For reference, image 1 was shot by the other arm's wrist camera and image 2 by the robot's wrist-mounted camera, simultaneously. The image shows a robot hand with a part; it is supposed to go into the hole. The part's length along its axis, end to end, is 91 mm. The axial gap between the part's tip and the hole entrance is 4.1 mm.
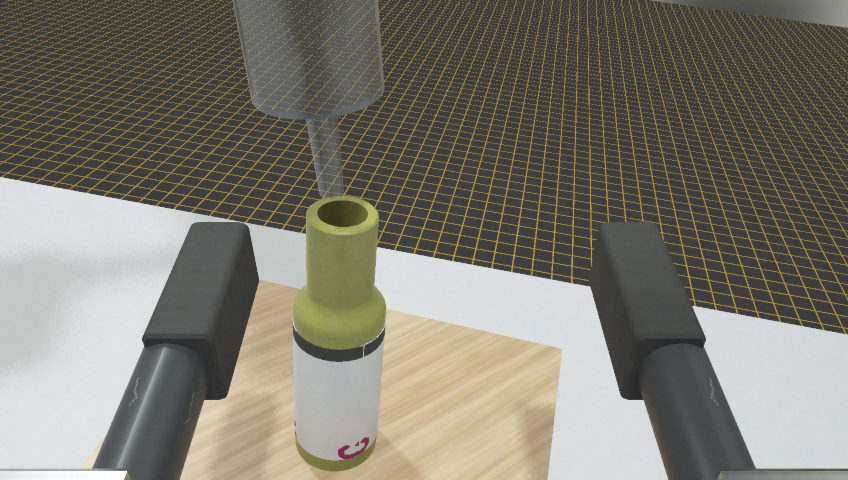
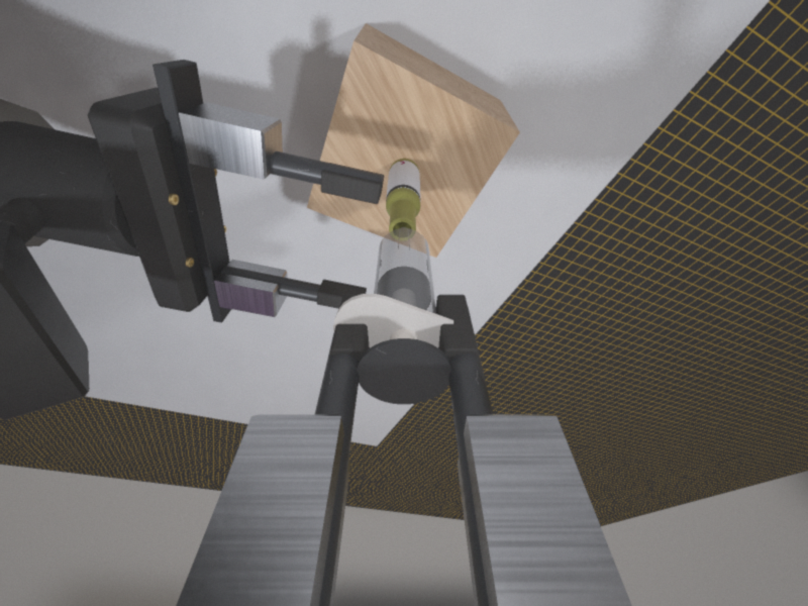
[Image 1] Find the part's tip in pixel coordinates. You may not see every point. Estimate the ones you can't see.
[331, 192]
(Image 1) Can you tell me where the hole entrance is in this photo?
[342, 213]
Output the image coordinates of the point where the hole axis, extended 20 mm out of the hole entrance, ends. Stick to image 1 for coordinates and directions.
[345, 116]
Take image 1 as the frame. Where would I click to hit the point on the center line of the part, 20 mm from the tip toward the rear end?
[318, 91]
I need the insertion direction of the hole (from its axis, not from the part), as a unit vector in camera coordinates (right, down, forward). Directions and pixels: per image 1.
[-0.09, 0.83, 0.55]
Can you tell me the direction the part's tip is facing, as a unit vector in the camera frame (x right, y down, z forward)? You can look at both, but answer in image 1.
[0.04, 0.83, 0.56]
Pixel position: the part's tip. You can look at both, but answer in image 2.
[403, 231]
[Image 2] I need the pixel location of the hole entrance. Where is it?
[402, 230]
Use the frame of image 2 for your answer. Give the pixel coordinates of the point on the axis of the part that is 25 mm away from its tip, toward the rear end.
[403, 257]
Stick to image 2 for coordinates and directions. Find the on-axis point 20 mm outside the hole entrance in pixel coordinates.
[401, 254]
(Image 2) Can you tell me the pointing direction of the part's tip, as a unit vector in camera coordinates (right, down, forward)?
[0.00, -0.62, 0.78]
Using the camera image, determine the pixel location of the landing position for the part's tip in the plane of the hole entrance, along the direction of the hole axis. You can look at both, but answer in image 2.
[404, 226]
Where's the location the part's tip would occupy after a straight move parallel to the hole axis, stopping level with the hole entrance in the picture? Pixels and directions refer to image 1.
[331, 211]
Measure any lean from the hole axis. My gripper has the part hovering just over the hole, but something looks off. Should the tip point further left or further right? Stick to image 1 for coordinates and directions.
Further left.
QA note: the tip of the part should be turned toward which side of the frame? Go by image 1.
Left
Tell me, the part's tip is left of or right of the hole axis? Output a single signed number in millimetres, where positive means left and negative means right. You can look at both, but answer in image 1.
2
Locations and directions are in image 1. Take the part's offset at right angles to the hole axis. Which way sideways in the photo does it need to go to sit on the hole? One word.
right
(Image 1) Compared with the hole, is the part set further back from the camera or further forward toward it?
Further back
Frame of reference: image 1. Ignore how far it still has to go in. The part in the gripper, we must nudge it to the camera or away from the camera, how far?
To the camera, 1 mm.
